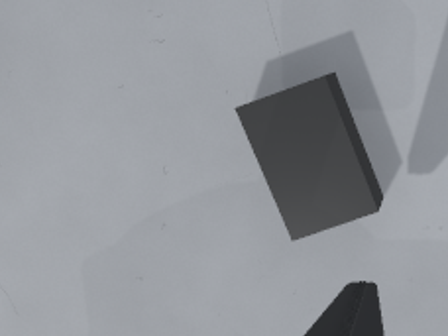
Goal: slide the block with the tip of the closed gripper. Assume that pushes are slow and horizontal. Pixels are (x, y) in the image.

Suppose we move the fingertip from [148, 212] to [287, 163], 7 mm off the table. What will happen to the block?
It slides along with almost no turn.
